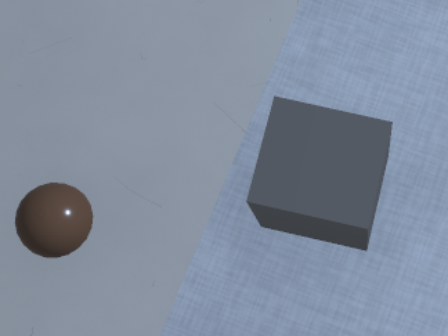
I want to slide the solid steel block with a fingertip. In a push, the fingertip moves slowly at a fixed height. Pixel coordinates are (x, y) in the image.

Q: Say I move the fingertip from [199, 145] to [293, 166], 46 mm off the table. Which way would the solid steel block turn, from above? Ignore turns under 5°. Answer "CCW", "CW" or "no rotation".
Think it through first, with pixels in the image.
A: In the image, it goes mostly right.
The center of mass is at [322, 177].
The push's line passes through the center of mass.
Pushing right, through the center of mass, slides it with almost no turn.
Answer: no rotation
